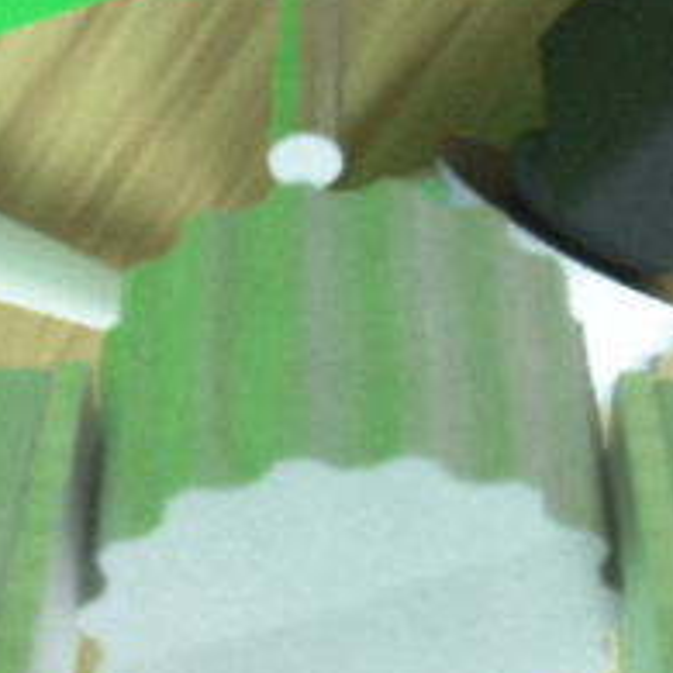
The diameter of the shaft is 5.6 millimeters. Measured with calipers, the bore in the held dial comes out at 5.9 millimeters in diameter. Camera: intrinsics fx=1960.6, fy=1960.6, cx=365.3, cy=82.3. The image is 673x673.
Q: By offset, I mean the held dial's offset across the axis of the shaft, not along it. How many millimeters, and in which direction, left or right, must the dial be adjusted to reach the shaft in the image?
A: 3 mm, left
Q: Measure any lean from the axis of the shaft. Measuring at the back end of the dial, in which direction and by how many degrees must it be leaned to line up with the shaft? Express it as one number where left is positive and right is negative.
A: +2°
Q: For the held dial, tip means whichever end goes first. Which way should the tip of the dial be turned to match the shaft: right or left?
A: Right
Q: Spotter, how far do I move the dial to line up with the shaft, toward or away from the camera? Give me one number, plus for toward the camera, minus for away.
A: -4 mm
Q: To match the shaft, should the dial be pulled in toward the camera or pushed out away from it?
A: Pushed out
